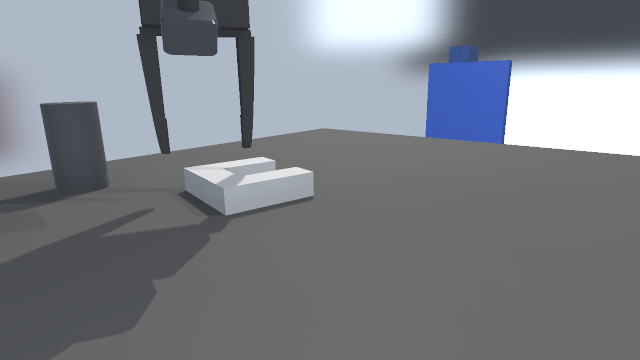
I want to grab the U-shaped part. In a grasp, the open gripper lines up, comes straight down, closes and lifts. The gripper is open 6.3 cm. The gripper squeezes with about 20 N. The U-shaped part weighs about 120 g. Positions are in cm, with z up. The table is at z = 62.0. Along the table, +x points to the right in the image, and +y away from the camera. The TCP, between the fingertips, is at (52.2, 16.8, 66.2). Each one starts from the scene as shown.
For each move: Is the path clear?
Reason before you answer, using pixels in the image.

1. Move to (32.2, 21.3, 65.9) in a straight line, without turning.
Path of the gripper's tip: (207, 150) to (23, 148)
Height above the table: 4.2 cm to 3.9 cm
After 9.4 cm, a finger hits the cylinder at (63, 104).
Answer: No.

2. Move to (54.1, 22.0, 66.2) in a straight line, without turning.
Path of the gripper's tip: (207, 150) to (240, 141)
Height above the table: 4.2 cm to 4.2 cm
Nothing is in the way.
Answer: Yes.

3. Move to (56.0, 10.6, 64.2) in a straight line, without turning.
Path of the gripper's tip: (207, 150) to (237, 190)
Height above the table: 4.2 cm to 2.2 cm
Nothing is in the way.
Answer: Yes.

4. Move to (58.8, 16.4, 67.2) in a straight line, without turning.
Path of the gripper's tip: (207, 150) to (280, 139)
Height above the table: 4.2 cm to 5.2 cm
Nothing is in the way.
Answer: Yes.
